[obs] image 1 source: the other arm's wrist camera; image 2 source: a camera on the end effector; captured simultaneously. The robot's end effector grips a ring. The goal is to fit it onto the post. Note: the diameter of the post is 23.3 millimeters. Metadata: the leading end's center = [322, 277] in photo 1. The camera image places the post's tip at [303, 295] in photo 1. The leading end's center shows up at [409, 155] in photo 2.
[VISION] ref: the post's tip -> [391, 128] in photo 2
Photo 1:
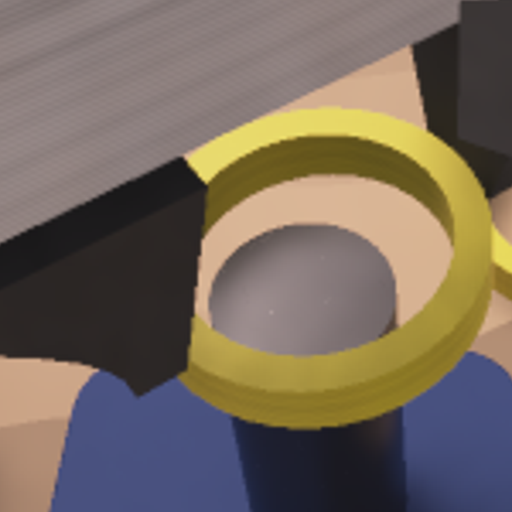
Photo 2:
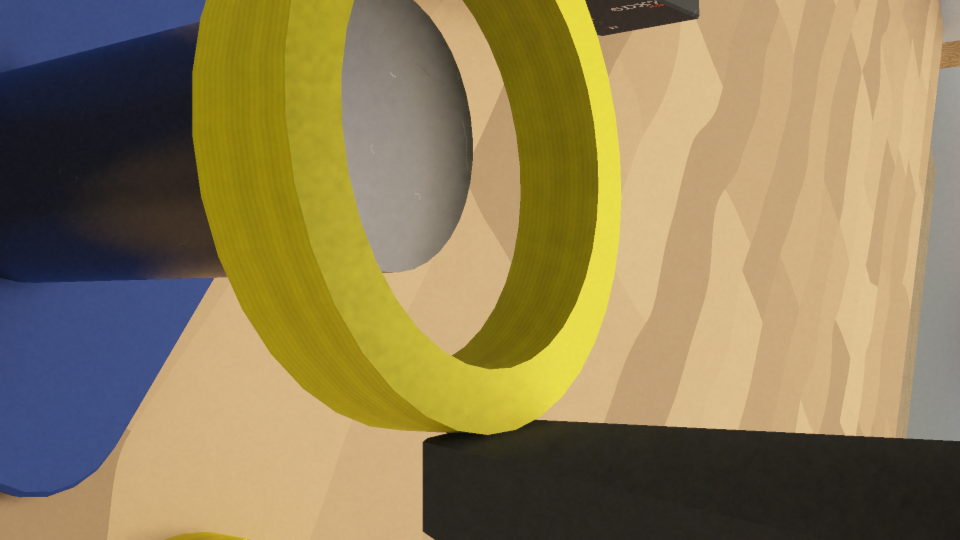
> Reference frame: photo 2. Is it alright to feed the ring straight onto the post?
Yes. It's lined up and straight, so slide it straight on.
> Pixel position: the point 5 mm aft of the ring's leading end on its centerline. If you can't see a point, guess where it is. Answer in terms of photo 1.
[318, 253]
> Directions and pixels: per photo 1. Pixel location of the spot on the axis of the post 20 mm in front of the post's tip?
[289, 190]
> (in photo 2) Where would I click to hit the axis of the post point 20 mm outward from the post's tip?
[616, 97]
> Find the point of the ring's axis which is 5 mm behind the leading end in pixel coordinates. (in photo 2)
[460, 147]
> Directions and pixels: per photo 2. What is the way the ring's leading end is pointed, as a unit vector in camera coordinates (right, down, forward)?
[-0.83, 0.06, 0.56]
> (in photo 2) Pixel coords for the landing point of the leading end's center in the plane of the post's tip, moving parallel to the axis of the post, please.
[386, 158]
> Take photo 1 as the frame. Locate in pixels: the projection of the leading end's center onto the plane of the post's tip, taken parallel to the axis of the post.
[323, 289]
